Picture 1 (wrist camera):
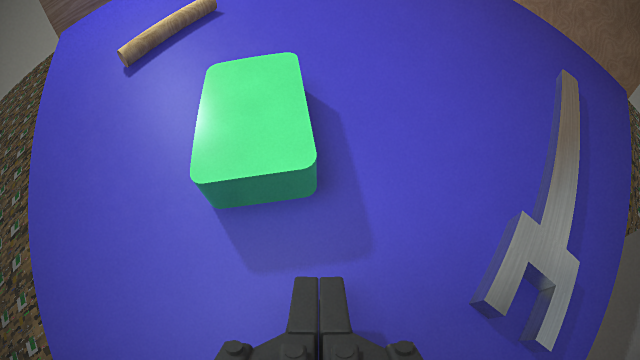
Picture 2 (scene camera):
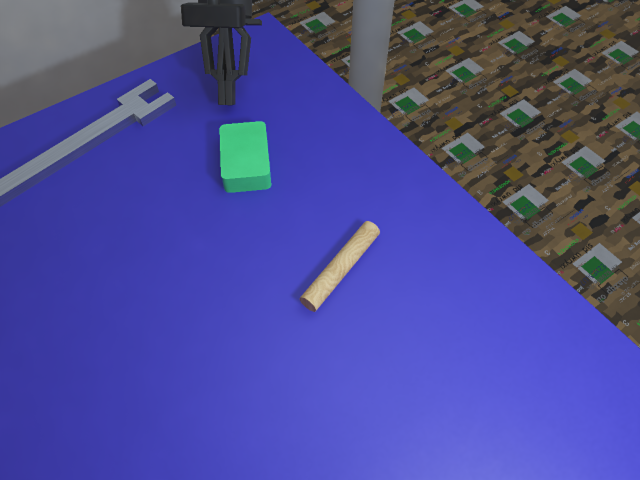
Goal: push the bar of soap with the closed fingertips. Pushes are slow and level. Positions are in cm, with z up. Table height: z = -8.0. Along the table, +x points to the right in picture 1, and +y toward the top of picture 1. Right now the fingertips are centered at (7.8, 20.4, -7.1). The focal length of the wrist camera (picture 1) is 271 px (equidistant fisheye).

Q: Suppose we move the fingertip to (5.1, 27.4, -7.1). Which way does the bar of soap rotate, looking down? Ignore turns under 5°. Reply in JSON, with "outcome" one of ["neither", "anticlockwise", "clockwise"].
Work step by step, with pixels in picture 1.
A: The push goes from (318, 303) to (266, 155).
In picture 1, it goes mostly up.
The center of mass is at (254, 120). Projected to the push's height, it's at (255, 125).
The push's line passes through the center of mass.
Pushing up, through the center of mass, slides it with almost no turn.
Answer: {"outcome": "neither"}

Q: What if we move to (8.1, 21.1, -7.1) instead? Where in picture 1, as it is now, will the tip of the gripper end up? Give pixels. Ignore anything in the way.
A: (326, 286)

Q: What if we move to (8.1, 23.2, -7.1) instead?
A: (325, 237)

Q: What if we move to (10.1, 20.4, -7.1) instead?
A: (376, 302)
